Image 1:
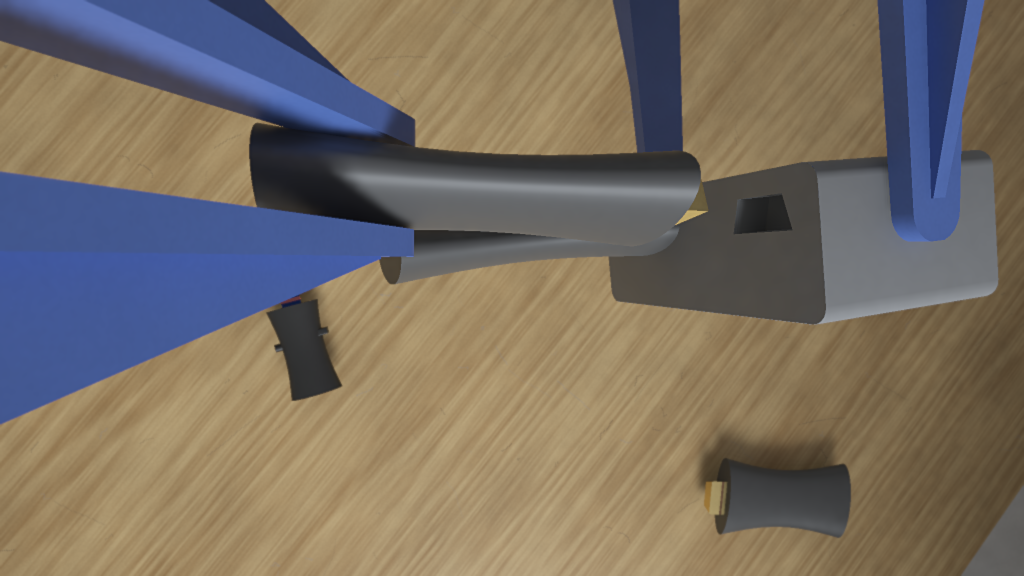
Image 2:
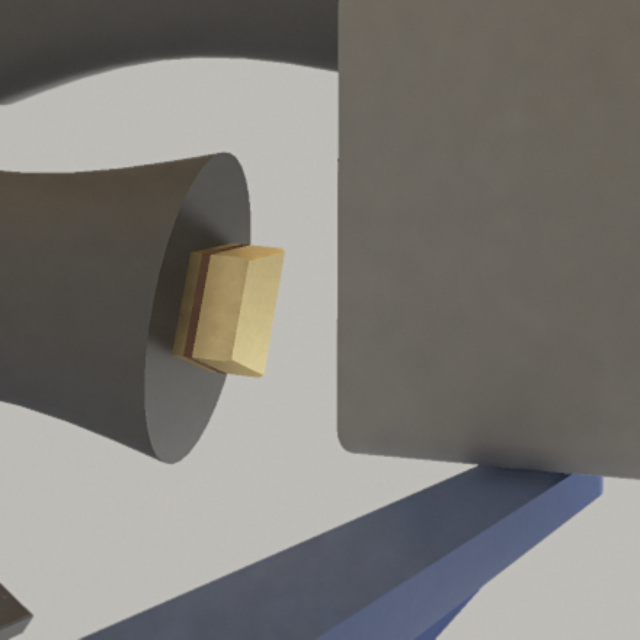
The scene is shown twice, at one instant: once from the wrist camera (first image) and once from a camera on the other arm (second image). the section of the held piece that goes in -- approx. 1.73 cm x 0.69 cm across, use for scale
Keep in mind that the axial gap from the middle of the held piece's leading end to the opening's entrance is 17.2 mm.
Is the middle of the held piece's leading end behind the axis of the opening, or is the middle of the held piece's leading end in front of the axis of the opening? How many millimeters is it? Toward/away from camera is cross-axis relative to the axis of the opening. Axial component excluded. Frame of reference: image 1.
0.4 mm behind
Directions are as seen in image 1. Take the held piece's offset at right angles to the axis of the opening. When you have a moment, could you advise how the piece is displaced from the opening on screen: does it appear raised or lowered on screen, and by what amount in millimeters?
Raised, 3.5 mm
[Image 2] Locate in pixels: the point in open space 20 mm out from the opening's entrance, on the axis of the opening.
[262, 311]
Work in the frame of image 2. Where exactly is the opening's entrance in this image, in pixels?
[386, 315]
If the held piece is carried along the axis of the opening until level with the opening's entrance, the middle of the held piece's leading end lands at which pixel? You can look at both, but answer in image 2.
[367, 315]
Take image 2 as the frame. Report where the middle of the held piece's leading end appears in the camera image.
[257, 311]
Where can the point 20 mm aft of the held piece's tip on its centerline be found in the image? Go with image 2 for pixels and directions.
[126, 296]
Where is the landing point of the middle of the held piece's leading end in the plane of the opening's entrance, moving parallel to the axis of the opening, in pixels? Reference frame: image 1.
[757, 197]
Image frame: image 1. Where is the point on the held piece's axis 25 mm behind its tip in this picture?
[566, 198]
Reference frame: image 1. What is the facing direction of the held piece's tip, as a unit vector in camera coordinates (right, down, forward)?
[0.97, 0.01, 0.24]
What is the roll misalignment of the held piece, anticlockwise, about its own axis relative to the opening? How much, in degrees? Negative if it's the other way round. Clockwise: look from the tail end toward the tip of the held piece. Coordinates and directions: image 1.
+8.5
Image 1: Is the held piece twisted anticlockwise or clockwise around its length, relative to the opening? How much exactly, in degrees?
8.5 degrees anticlockwise
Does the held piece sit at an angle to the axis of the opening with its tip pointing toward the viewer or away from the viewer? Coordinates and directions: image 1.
toward
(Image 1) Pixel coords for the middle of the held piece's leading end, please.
[686, 203]
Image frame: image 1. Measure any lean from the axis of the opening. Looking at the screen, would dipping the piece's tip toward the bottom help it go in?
No
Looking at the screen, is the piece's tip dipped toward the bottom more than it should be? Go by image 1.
Yes
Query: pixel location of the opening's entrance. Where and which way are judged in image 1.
[759, 214]
